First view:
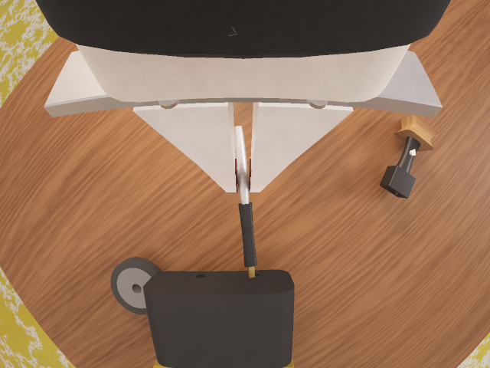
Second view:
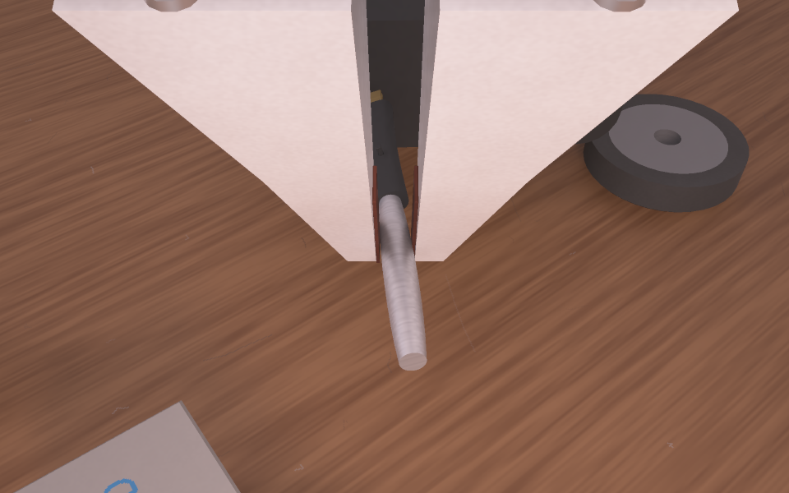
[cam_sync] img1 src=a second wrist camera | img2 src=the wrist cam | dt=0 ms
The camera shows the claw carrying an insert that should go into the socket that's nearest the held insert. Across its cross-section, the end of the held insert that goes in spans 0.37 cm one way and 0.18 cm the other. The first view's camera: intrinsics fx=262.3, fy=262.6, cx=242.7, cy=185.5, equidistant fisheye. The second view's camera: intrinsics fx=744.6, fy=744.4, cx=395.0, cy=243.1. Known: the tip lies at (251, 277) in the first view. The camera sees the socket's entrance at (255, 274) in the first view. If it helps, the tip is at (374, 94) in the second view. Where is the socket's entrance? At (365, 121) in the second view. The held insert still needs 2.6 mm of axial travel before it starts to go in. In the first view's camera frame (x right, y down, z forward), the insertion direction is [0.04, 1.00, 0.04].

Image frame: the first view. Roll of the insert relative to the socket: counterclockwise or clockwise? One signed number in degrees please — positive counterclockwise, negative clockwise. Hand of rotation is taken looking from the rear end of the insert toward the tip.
+17
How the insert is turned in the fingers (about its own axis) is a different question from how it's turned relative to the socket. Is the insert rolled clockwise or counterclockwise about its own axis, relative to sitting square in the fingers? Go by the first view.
counterclockwise
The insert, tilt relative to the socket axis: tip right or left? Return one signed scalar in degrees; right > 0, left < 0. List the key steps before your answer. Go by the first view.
Tip at (251, 277)
50 mm back along its center line: (244, 192)
If it were straight, that would be at (249, 191)
The difference has a component of 5.0 px left
At about 1.83 px/mm, that's 5.0 / 1.83 = 2.7 mm
Its rear end leans asin(2.7 / 50) = 3° that way, so its tip points right
Answer: +3
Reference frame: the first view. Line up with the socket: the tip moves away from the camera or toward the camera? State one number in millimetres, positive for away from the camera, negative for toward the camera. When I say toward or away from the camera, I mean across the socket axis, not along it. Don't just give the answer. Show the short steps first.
The first view: tip at (251, 277), socket at (255, 274)
The second view: tip at (374, 94), socket at (365, 121)
Let g be the gap along the axis, d the offset away from the first view's camera, and s the offset to the right in the first view
s ≈ -2.3 mm
In the first view it looks -1.1 mm out along the axis: 0.93 g + 0.37 d = -1.1
In the second view it looks -6.4 mm out along the axis: 0.58 g + 0.82 d - 0.01 s = -6.4
Solving: g = 2.7 mm, d = -9.7 mm
Answer: +9.7
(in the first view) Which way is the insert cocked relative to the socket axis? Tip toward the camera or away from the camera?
away
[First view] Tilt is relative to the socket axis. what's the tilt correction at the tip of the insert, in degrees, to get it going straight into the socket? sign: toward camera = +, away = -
+4°
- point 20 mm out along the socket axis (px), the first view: (254, 244)
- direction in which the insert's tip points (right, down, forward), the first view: [0.09, 0.99, 0.11]
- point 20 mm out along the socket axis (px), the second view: (365, 170)
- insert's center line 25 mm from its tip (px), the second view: (382, 150)
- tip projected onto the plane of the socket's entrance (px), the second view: (374, 88)
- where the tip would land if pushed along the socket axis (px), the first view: (252, 281)
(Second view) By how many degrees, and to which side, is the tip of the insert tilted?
3° to the left
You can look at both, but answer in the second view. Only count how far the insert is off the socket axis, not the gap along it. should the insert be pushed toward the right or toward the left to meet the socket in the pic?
toward the left
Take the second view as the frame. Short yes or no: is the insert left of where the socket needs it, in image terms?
No
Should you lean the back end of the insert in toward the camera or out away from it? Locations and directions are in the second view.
away
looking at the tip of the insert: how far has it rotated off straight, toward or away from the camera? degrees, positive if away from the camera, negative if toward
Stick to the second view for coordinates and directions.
+4°
